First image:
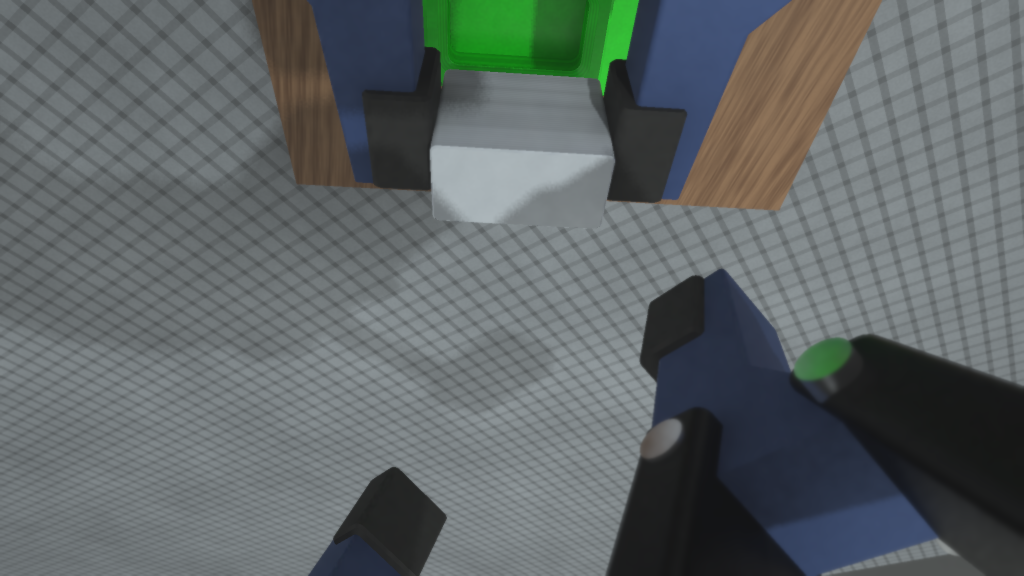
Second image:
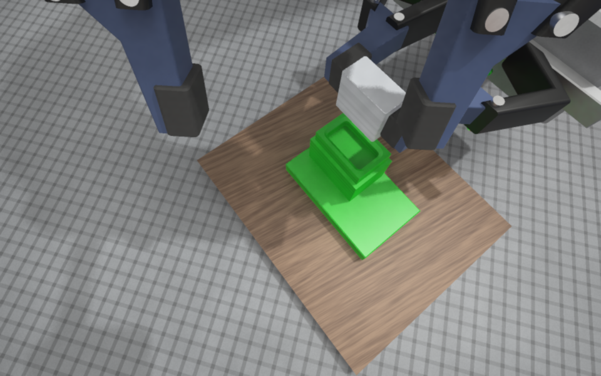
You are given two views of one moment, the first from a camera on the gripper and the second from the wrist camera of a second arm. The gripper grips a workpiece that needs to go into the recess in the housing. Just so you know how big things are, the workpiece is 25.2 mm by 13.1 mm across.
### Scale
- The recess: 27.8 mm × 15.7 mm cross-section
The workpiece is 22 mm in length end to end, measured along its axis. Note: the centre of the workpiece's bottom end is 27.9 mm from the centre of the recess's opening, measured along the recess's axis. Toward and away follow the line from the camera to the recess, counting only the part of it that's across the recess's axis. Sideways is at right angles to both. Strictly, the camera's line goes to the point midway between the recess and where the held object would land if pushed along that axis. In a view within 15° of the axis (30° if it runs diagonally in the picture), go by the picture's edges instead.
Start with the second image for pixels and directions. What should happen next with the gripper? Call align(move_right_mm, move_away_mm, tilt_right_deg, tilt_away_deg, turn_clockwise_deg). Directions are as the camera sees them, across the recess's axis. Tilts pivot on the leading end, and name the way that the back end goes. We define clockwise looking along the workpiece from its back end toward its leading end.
align(-0.3, 0.9, 0, 0, 0)
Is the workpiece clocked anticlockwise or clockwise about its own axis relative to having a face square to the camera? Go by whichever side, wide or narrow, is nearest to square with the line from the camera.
Clockwise
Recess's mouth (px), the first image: (516, 34)
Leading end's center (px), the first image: (520, 109)
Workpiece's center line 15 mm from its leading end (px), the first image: (520, 161)
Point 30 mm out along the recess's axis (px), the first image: (516, 112)
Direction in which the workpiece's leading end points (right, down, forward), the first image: [0.01, -0.72, 0.69]
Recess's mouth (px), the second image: (353, 142)
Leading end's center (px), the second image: (363, 115)
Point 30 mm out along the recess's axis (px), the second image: (364, 111)
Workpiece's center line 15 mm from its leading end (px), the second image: (371, 95)
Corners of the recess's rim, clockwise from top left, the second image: (325, 132), (347, 117), (381, 152), (359, 169)
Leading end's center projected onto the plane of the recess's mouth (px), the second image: (353, 144)
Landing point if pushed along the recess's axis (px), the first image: (520, 37)
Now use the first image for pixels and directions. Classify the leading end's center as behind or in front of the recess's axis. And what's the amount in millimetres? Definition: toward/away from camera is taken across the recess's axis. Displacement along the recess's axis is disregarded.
0.7 mm behind
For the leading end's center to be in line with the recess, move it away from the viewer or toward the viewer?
Toward
